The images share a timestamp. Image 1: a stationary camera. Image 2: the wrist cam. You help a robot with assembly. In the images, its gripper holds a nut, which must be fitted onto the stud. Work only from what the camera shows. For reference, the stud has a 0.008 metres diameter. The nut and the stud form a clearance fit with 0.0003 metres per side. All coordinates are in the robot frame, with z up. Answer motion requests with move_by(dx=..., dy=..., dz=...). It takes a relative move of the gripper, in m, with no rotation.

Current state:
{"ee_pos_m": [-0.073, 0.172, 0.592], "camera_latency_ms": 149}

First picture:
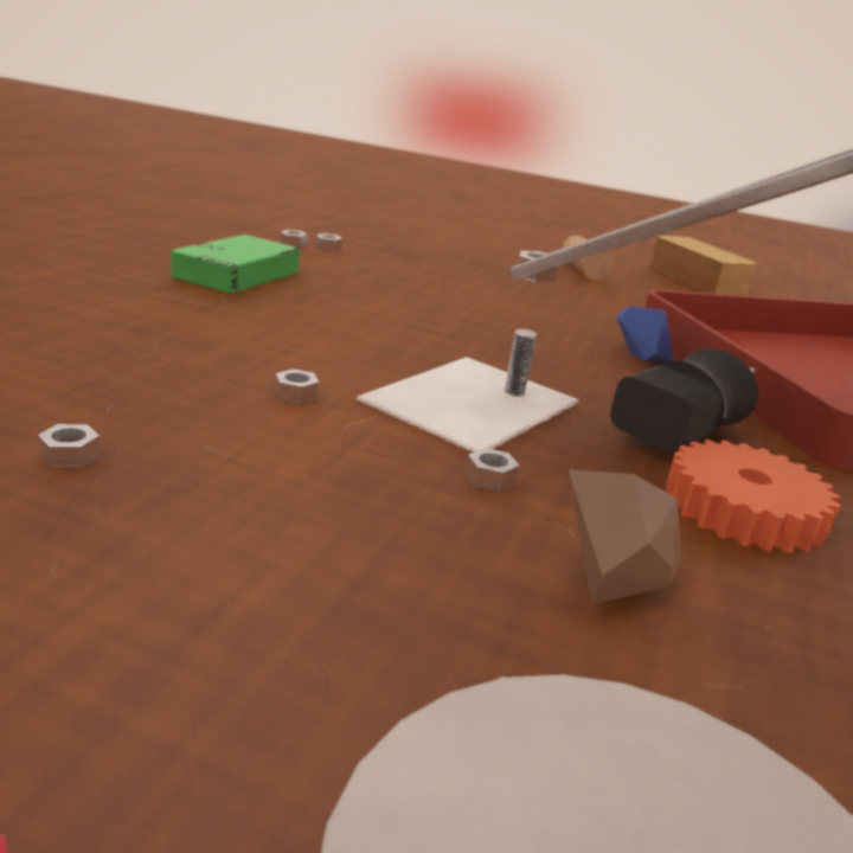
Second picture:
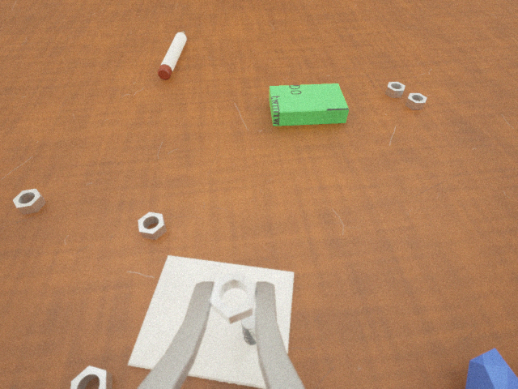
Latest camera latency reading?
149 ms
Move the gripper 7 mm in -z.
move_by(dx=0.000, dy=0.000, dz=-0.007)
